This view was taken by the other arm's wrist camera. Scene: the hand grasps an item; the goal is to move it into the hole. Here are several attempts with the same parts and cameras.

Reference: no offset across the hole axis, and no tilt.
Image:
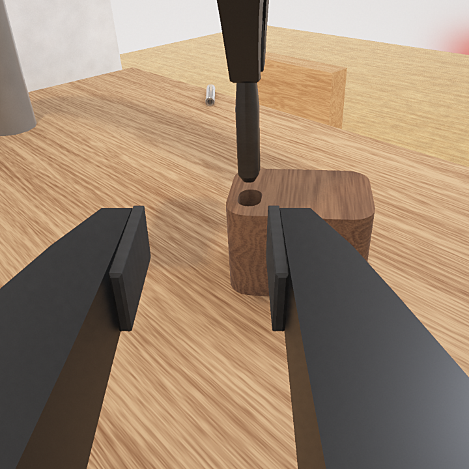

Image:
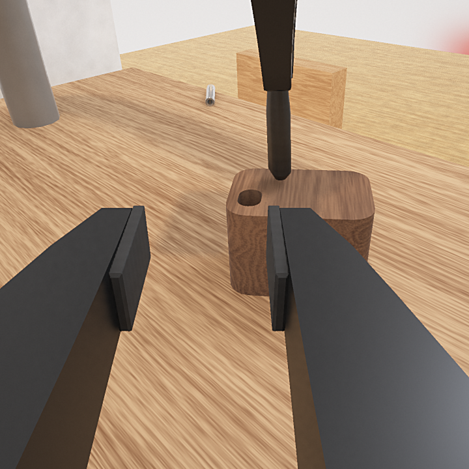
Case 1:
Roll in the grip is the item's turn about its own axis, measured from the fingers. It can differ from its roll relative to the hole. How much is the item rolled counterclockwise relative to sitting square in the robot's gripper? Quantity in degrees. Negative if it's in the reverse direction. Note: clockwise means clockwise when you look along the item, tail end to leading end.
22

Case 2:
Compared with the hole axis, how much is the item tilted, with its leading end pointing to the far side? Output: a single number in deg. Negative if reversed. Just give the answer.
3

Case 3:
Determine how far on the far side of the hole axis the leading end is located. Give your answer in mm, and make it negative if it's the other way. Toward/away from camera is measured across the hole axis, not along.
18
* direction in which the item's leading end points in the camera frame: [0.07, 0.80, 0.59]

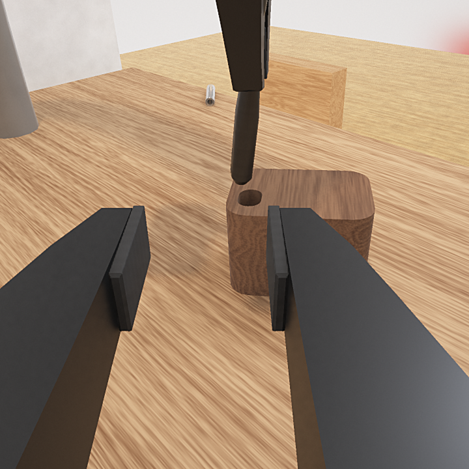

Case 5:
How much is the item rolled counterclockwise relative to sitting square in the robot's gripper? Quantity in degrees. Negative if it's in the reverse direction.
13

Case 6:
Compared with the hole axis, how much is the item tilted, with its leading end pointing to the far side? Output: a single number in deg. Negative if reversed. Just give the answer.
8

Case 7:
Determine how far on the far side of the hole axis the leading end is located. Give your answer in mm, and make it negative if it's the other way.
1
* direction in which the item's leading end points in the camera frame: [-0.08, 0.75, 0.66]
